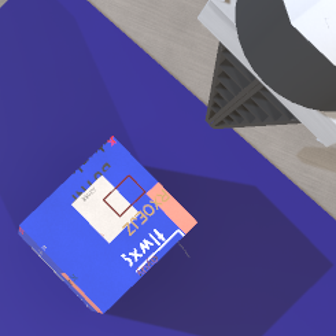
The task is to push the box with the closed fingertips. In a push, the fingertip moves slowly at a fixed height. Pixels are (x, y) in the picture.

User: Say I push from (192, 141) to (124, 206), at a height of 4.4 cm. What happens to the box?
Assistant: It slides along with almost no turn.
